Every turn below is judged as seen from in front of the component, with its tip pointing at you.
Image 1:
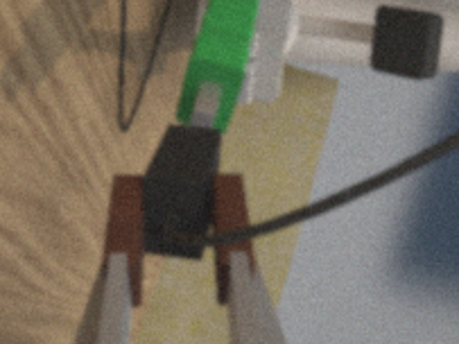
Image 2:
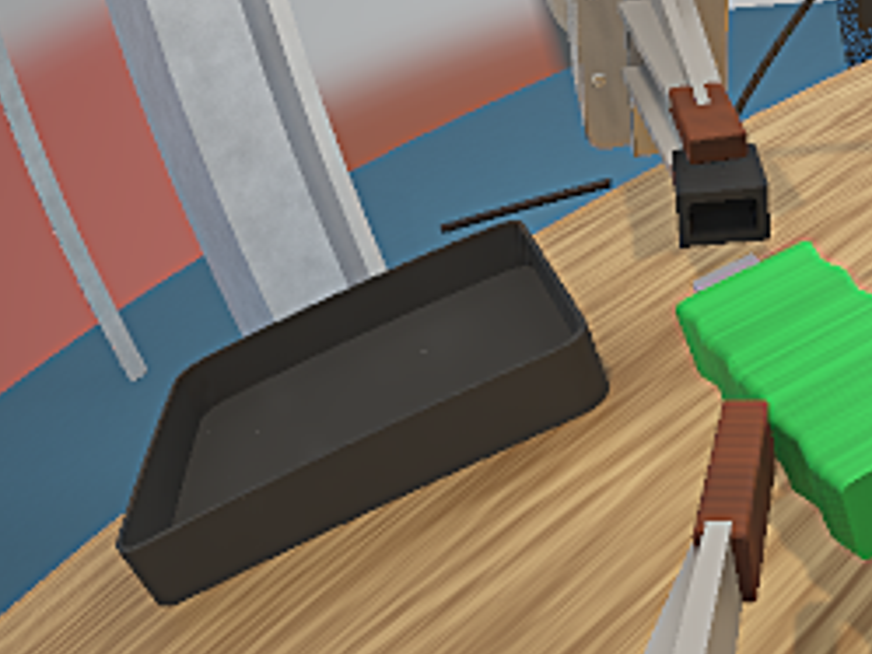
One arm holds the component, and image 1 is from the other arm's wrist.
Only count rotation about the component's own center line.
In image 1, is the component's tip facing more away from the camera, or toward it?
toward
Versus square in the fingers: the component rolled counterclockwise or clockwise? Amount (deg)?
11° clockwise
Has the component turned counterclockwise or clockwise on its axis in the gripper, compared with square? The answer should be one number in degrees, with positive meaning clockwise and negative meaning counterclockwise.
+11
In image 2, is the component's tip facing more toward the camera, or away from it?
away
